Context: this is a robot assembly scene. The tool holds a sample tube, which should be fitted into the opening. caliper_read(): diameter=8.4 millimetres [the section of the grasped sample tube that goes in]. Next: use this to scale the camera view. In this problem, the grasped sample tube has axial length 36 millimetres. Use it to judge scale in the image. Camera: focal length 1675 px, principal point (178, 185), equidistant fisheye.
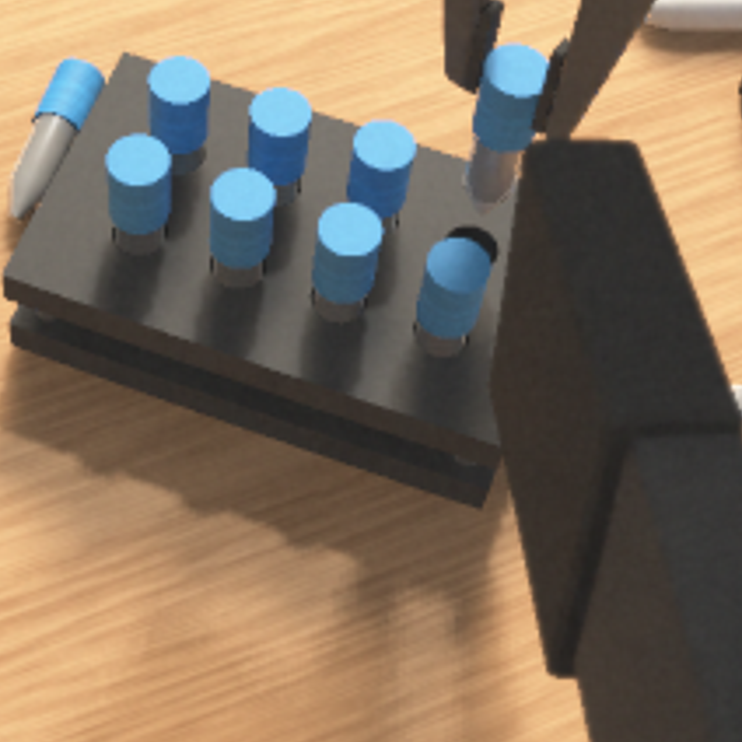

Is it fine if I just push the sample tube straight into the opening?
Yes. It's lined up and straight, so push it straight in.

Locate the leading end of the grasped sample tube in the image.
(481, 209)

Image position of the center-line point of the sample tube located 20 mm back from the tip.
(501, 135)

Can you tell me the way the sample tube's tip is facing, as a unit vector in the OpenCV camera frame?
[-0.01, 0.59, 0.81]

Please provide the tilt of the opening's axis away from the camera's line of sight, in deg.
35

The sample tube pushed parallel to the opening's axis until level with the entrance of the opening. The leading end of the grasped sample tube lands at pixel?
(471, 247)

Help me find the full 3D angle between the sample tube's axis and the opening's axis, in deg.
0
